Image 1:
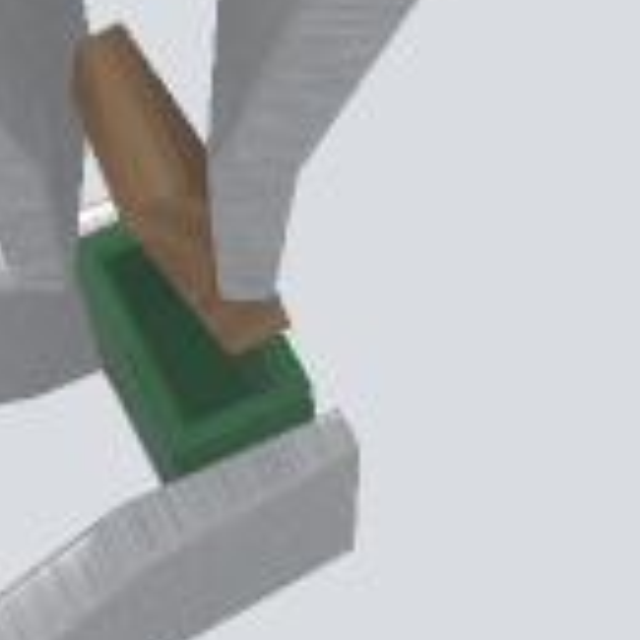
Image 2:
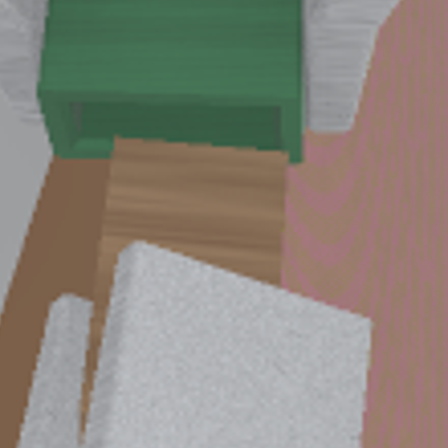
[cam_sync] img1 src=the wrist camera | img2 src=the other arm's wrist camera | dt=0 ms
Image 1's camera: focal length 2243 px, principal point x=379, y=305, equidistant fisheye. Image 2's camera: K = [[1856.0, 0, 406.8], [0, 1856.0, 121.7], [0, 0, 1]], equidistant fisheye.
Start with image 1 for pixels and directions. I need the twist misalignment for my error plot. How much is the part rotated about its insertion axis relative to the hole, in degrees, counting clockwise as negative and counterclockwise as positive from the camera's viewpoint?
-5°

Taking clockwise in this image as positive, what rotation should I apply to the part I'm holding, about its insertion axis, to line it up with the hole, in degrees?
-5°

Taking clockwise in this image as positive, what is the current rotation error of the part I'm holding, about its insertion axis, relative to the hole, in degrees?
+5°

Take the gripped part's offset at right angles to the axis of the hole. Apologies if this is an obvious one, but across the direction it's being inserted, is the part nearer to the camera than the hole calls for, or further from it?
further

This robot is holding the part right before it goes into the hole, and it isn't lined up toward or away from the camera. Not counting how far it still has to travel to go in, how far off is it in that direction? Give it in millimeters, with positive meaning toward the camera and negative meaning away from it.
-3.3 mm

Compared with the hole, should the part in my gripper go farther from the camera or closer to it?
It should go closer to the camera.

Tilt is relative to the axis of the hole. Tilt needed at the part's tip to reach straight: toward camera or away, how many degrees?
Toward, 4°

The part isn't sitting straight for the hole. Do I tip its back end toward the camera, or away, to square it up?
Away

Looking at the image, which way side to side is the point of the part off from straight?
Right

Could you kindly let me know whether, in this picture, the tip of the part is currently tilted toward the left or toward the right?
The tip is tilted toward the right.

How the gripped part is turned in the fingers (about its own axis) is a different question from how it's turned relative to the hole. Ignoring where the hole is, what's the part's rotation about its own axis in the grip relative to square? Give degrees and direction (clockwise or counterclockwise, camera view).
24° counterclockwise

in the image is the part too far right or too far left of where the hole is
too far right

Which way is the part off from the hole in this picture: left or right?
right
